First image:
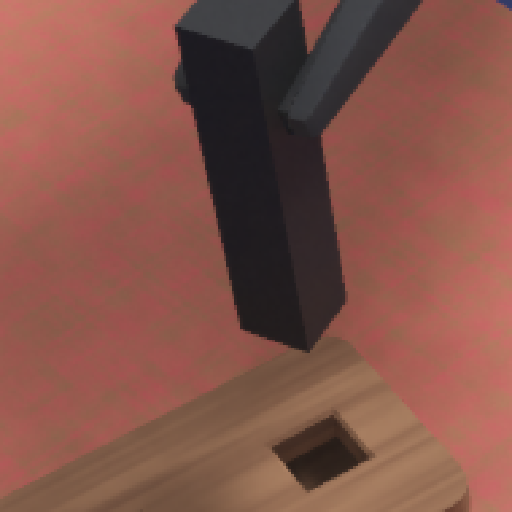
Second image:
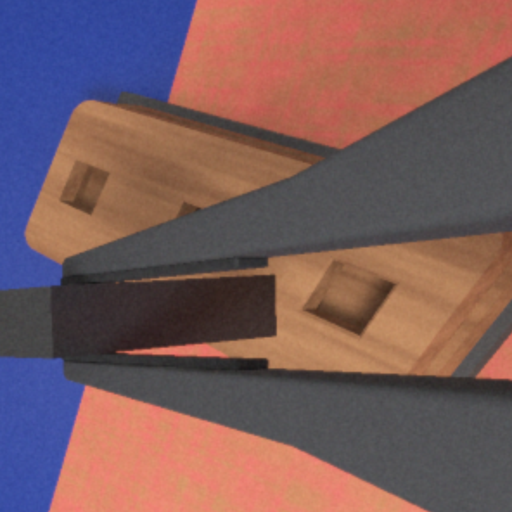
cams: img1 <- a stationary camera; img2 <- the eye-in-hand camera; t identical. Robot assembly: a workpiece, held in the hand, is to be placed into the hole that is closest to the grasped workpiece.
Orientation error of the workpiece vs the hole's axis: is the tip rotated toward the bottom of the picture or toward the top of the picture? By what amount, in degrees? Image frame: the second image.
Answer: 1 degree up

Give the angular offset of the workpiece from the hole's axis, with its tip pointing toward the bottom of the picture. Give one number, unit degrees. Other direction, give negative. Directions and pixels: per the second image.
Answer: -1
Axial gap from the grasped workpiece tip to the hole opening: 34.8 mm
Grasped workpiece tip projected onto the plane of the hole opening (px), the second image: (340, 302)
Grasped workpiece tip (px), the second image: (242, 306)
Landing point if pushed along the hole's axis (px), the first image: (322, 455)
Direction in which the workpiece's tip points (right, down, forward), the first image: [0.04, 0.60, 0.80]
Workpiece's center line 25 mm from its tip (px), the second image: (160, 312)

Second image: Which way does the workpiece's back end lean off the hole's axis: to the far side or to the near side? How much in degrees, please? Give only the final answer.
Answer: 1 degree to the far side
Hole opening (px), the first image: (319, 450)
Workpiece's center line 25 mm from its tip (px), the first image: (272, 201)
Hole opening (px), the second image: (344, 297)
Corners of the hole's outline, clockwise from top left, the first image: (269, 444), (332, 411), (370, 455), (306, 490)

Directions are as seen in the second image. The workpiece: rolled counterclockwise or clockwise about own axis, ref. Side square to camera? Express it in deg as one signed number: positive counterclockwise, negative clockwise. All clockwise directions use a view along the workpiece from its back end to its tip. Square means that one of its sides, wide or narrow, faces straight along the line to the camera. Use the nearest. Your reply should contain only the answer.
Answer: -2
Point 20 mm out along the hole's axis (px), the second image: (290, 299)
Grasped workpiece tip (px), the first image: (294, 315)

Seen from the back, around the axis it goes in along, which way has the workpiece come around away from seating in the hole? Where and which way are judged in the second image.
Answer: Counterclockwise
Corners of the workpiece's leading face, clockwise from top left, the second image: (210, 279), (275, 274), (276, 336), (212, 336)
